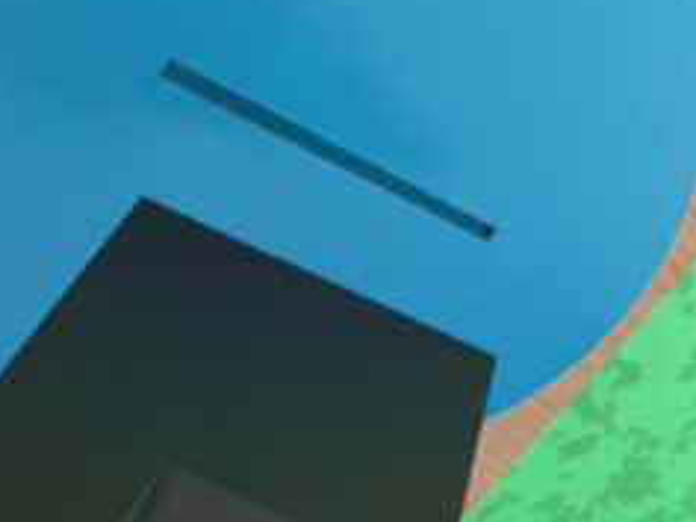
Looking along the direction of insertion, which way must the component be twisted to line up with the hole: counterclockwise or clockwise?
clockwise
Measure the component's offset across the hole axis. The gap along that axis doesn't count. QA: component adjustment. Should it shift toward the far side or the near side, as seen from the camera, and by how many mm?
Near side, 7.5 mm
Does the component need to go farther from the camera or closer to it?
Closer to the camera, by 7.5 mm.
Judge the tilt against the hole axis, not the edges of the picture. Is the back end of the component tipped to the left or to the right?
left
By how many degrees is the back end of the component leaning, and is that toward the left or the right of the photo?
17.3°, toward the left.
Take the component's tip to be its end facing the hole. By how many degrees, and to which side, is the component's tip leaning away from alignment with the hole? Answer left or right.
17.3 degrees, right
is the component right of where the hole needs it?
no
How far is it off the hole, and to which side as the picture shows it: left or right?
3.6 mm to the left
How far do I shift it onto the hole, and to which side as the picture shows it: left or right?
3.6 mm to the right
